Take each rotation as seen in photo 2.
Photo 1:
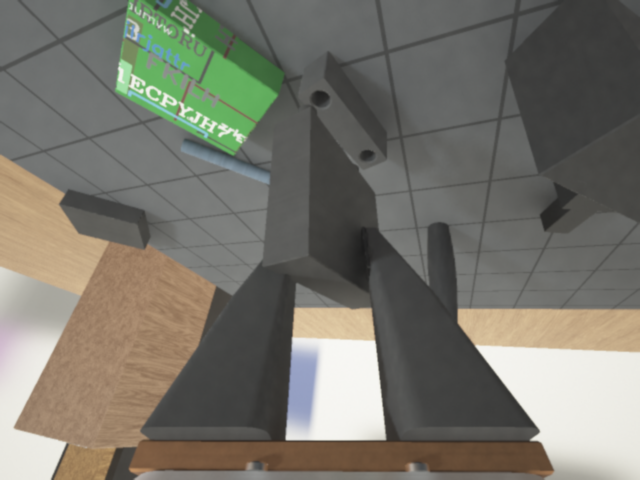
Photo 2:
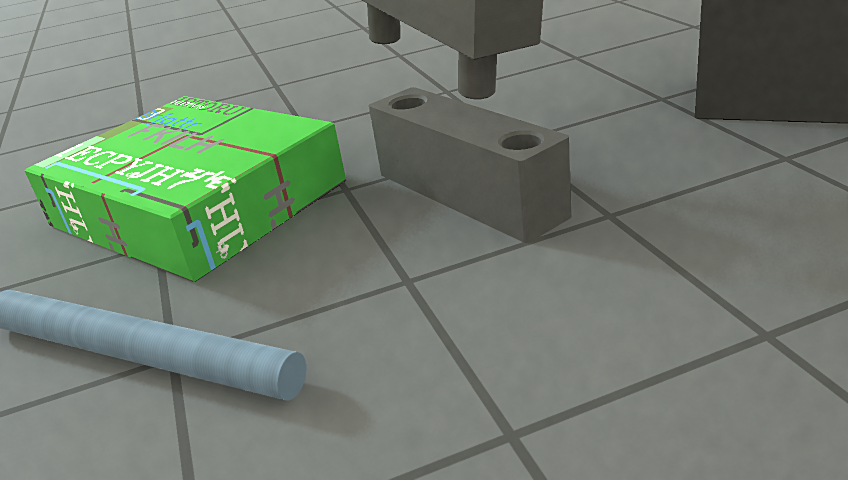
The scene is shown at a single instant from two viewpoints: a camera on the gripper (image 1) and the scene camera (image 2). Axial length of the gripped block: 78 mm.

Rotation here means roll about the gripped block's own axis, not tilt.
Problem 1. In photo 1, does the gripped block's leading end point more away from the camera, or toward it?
away

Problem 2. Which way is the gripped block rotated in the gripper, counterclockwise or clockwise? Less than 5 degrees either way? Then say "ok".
counterclockwise
